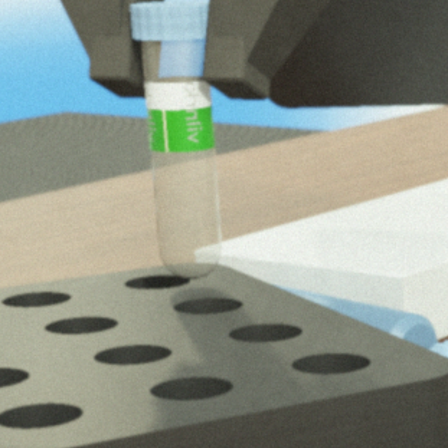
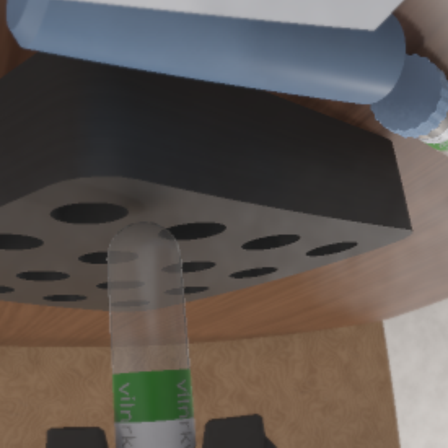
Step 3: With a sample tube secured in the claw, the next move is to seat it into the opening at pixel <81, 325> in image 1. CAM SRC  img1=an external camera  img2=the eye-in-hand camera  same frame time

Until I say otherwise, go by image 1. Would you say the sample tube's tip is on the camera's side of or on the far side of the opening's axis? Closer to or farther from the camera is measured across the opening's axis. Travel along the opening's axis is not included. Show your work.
Image 1: tip at (192, 278), opening at (81, 325)
Image 2: tip at (141, 223), opening at (108, 257)
Let g be the gap along the axis, d the offset away from image 1's camera, and s the offset to the right in image 1
s ≈ 20.6 mm
In image 1 it looks 7.4 mm out along the axis: 0.97 g + 0.24 d - 0.01 s = 7.4
In image 2 it looks 5.6 mm across the axis (right is positive): -0.49 d + 0.87 s = 5.6
Solving: g = 1.6 mm, d = 25.1 mm
Answer: Far side
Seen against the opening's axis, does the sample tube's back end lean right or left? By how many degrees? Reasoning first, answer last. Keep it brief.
Tip at (192, 278)
50 mm back along its center line: (171, 7)
If it were straight, that would be at (171, 7)
The difference has a component of 0.0 px left
At about 5.59 px/mm, that's 0.0 / 5.59 = 0.0 mm
Its back end leans asin(0.0 / 50) = 0° that way
Answer: 0°
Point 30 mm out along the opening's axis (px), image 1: (64, 153)
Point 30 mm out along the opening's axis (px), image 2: (115, 398)
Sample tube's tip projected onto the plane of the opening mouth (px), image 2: (141, 214)
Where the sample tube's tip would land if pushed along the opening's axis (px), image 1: (193, 286)
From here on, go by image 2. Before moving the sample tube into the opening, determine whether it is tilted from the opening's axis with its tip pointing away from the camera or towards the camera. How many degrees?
0°
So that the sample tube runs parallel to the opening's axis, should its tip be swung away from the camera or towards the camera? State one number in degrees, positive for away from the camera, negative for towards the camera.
0
